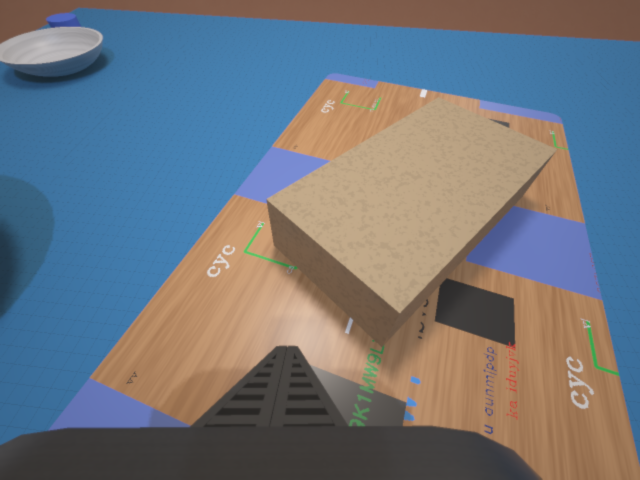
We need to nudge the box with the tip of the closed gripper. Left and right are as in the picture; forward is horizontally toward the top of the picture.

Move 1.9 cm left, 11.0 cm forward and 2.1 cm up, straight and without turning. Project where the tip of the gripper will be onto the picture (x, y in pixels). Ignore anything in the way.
(264, 150)

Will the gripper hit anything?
No

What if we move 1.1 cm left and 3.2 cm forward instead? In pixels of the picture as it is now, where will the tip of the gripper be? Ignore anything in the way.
(268, 294)

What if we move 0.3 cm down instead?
(287, 370)

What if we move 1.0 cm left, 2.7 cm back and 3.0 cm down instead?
(263, 456)

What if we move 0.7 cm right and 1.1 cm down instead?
(305, 375)

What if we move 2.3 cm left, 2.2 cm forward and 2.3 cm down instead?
(245, 334)

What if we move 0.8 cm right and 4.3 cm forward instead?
(309, 273)
